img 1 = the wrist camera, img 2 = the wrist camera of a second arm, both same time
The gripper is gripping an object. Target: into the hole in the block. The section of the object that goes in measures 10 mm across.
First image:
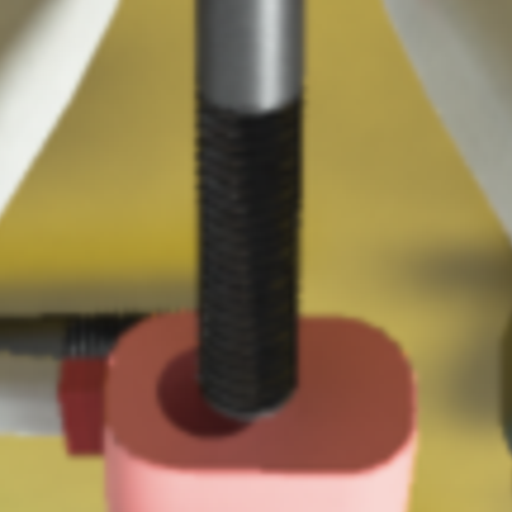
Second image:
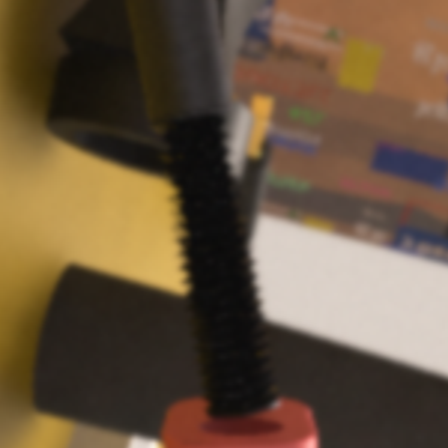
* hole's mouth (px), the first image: (211, 390)
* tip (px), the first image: (247, 384)
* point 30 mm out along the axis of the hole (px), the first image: (219, 172)
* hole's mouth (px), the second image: (241, 426)
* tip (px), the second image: (243, 409)
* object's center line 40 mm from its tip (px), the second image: (182, 66)
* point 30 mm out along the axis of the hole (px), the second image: (241, 168)
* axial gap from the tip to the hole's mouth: 1.4 mm
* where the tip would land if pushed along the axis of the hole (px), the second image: (243, 420)
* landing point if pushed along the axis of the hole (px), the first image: (247, 393)
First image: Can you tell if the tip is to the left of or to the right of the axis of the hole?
right
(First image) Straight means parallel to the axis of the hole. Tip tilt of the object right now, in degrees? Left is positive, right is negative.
-2°
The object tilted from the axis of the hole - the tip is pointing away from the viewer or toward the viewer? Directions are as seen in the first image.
toward
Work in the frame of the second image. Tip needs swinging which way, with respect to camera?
Toward the camera.
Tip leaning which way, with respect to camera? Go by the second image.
Away from the camera.
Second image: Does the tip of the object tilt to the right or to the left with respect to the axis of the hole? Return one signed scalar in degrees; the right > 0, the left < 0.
+10
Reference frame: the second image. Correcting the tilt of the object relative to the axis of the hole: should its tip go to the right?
no
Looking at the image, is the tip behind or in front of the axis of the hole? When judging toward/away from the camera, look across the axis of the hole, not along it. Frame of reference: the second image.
behind
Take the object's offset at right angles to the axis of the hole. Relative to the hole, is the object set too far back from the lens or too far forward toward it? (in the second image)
Too far back from the lens, 3.5 mm.
